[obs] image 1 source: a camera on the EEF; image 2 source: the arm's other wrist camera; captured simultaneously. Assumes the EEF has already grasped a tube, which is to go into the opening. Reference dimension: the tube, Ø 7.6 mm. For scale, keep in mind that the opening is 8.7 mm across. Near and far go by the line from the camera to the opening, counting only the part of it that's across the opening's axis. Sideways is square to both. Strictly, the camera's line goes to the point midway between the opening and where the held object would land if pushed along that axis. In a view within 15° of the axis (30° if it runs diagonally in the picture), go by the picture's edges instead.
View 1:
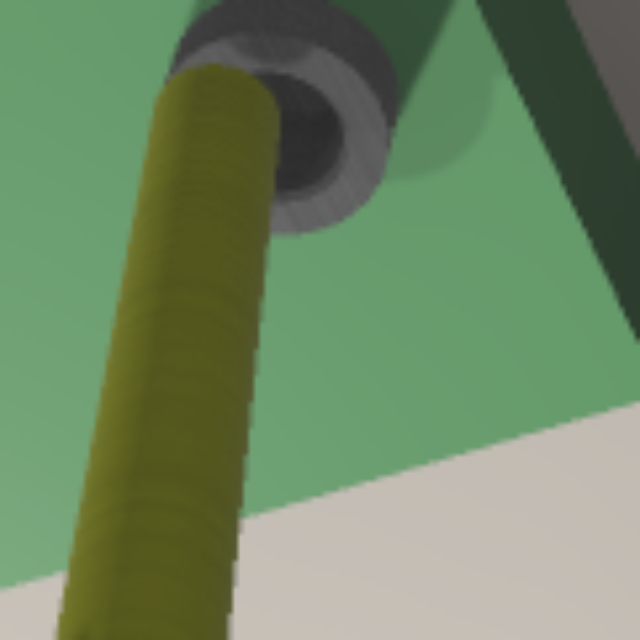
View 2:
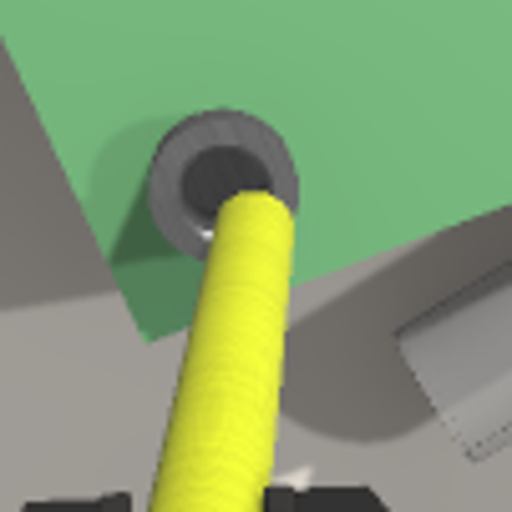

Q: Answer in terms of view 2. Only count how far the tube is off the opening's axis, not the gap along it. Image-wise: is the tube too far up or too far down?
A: Too far down
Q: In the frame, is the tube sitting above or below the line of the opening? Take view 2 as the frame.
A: Below
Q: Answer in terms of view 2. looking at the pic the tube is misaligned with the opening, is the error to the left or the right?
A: to the right
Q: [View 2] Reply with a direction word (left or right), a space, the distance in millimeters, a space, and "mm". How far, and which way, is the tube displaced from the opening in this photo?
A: right 2.8 mm
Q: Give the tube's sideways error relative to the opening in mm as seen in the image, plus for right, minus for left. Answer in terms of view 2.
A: +2.8 mm
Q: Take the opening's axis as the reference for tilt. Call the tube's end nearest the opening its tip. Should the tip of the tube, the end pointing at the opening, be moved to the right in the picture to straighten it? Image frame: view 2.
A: No
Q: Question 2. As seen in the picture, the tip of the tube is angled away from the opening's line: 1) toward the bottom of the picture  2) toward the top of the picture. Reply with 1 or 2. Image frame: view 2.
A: 2
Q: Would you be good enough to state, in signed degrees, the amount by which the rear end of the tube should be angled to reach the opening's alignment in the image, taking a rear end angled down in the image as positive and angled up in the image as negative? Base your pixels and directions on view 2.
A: -3°
